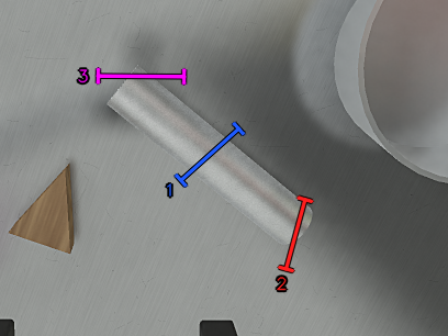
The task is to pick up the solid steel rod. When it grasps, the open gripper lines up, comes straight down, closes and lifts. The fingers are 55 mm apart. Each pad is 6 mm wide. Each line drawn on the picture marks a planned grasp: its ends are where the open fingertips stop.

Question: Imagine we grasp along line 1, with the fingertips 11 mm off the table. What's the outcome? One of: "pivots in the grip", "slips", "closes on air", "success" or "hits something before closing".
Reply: success
